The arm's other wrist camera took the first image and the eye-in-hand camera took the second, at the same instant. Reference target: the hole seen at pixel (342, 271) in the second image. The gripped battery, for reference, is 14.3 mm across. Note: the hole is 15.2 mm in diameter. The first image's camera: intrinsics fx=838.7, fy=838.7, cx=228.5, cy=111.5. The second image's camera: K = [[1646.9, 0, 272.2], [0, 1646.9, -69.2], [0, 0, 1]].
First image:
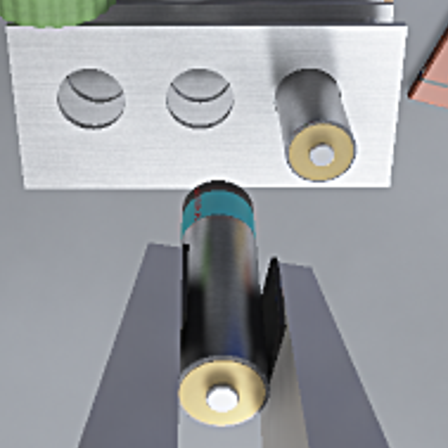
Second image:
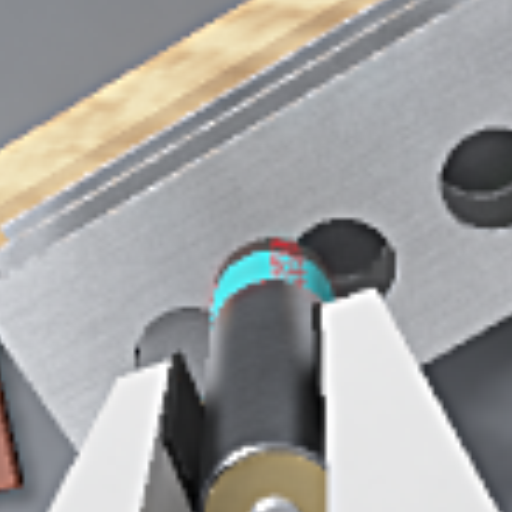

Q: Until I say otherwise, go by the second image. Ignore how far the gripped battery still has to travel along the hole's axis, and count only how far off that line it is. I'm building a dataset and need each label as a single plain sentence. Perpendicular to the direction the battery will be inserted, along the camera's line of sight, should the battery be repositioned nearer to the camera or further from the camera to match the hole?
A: It should be repositioned further from the camera.
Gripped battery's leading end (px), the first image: [217, 209]
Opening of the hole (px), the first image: [199, 99]
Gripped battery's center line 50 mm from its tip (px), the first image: [222, 393]
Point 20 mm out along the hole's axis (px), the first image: [199, 142]
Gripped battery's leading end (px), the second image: [273, 293]
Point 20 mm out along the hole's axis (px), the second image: [349, 334]
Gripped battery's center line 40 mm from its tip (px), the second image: [275, 463]
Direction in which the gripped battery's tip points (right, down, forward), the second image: [0.00, -0.19, 0.98]
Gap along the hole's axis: 26.5 mm
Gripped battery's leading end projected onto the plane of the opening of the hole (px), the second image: [272, 214]
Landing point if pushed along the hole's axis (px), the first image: [216, 146]
